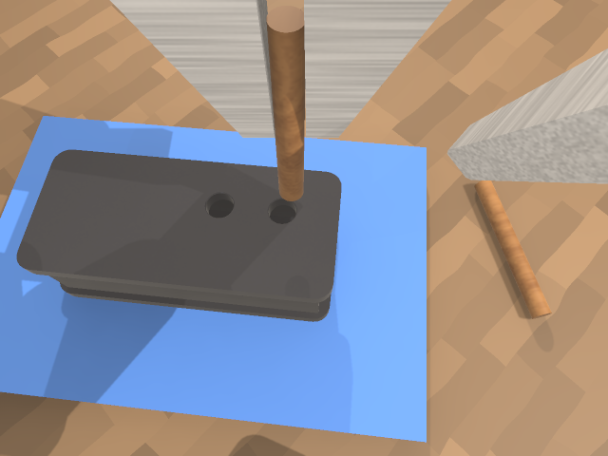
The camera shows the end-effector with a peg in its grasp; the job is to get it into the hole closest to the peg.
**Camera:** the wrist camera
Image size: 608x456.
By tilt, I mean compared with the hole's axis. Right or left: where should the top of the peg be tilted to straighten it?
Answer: left

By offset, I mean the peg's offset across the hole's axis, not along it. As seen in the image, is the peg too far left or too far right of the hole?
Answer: Too far right

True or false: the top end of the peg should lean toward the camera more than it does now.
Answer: True
